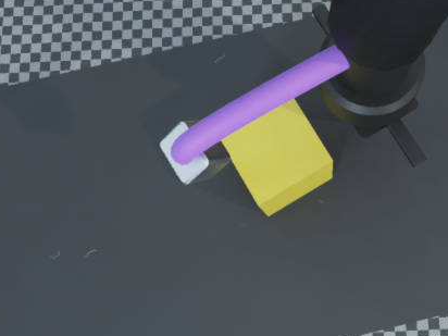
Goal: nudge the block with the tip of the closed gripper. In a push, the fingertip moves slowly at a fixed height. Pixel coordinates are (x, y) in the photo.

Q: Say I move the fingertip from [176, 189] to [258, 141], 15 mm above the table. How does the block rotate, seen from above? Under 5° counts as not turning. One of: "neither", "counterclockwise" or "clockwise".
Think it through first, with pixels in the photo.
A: In the photo, it goes mostly right.
The center of mass is at [278, 157]. Projected to the push's height, it's at [280, 162].
The push's line passes above the center of mass.
Pushing right, above the center of mass, turns it clockwise.
Answer: clockwise
